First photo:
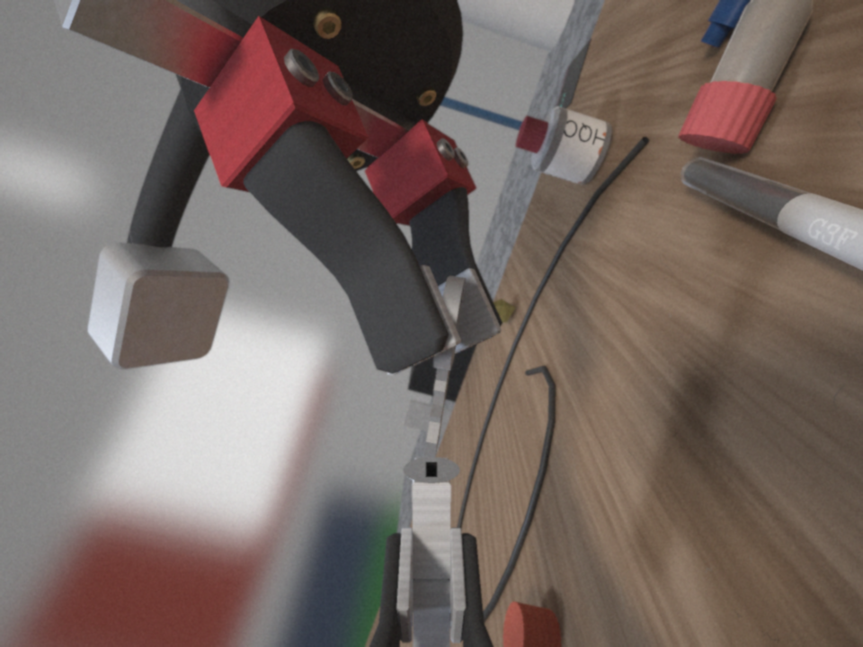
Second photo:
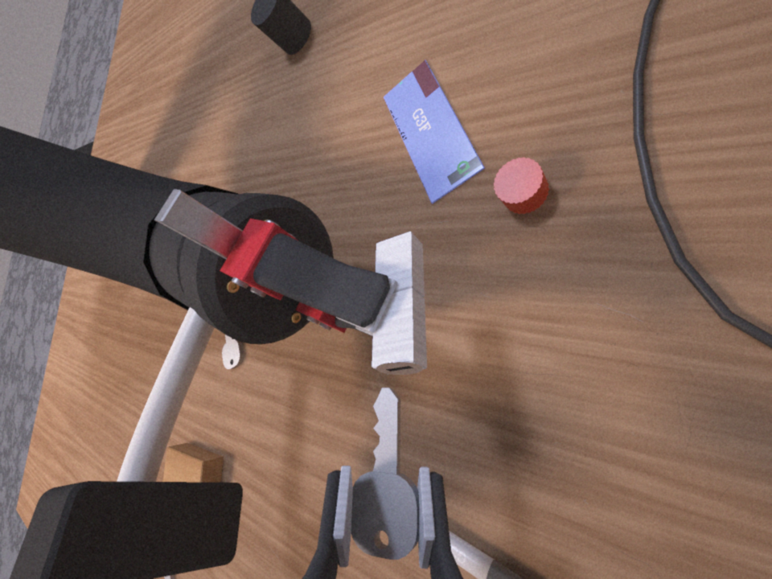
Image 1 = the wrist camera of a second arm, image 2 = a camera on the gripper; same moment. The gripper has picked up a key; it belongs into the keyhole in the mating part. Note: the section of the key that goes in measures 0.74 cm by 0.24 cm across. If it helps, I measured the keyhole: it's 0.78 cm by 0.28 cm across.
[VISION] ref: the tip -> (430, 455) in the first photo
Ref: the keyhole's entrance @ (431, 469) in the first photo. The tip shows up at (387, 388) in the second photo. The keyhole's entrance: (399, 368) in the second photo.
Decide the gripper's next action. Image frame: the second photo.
Tilt the key's back end 9.4° to the near side, pivoting on its tip. Turn it 7.3° counterclockwise, as seen from its back end. Move the key 3.5 mm right and 1.8 mm to the near side. Then slide it straight in.
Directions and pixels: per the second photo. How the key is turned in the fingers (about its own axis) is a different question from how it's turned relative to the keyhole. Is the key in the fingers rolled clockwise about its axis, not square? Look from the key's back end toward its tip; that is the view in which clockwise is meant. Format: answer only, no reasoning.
no
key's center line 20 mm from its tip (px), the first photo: (443, 371)
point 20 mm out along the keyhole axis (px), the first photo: (431, 386)
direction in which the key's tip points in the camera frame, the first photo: [-0.14, 0.97, 0.19]
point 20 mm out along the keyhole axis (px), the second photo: (399, 443)
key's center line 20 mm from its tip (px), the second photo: (385, 465)
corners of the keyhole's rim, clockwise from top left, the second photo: (385, 369), (409, 365), (413, 368), (390, 371)
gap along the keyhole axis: 5.2 mm
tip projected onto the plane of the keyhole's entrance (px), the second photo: (387, 370)
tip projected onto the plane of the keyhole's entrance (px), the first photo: (430, 477)
